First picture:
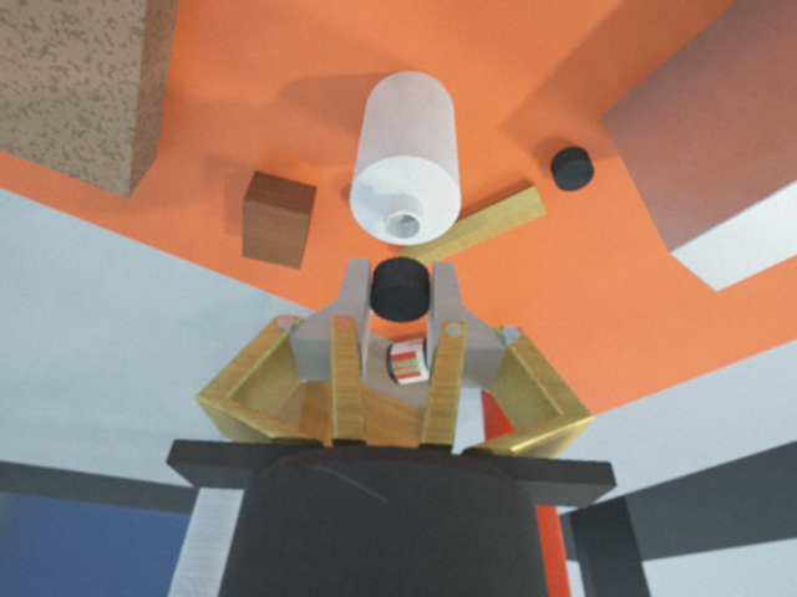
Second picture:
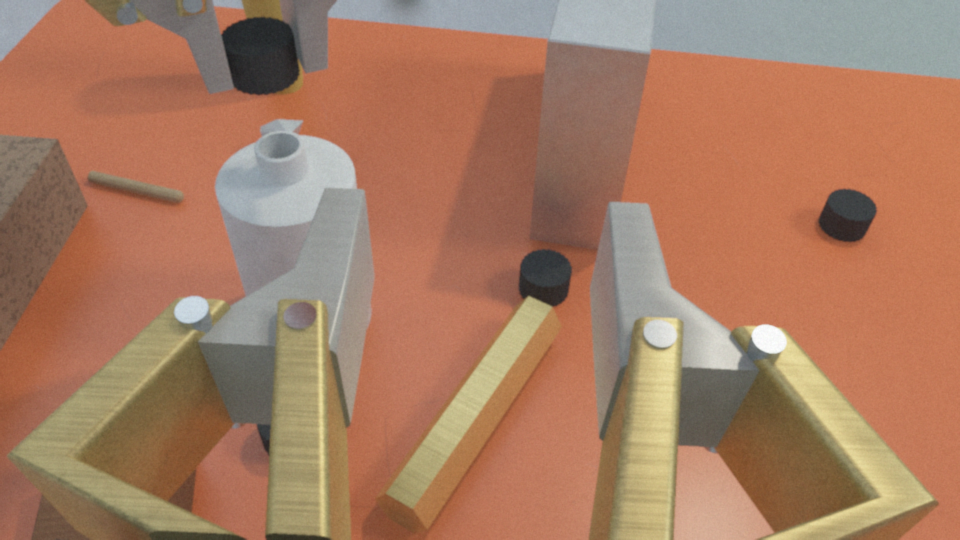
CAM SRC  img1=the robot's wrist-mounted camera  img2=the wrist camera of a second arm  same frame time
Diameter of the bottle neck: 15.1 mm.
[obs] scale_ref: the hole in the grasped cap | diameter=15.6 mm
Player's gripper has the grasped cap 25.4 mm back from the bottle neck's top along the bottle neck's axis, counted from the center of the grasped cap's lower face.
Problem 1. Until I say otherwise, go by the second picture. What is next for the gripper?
It's lined up and straight, so slide it straight on.
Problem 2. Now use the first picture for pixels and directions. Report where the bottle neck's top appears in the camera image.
(403, 226)
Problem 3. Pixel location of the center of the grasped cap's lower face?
(401, 276)
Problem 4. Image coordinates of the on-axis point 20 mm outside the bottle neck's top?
(401, 265)
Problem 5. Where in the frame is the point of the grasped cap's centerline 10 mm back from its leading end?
(400, 299)
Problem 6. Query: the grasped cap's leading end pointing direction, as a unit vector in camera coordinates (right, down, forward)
[0.04, -0.78, 0.63]
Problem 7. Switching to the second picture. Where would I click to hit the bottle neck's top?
(279, 145)
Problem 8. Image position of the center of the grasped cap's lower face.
(264, 74)
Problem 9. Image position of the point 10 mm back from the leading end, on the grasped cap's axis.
(258, 43)
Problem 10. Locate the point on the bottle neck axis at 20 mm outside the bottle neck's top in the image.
(267, 91)
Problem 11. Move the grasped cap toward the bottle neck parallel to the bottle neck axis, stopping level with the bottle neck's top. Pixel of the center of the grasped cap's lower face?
(279, 145)
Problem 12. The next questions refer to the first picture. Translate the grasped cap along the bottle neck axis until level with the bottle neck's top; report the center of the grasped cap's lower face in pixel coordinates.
(403, 226)
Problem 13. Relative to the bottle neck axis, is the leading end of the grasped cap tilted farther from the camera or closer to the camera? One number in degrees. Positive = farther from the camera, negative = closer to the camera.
0
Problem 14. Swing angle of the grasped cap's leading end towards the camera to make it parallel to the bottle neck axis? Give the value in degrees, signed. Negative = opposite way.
0
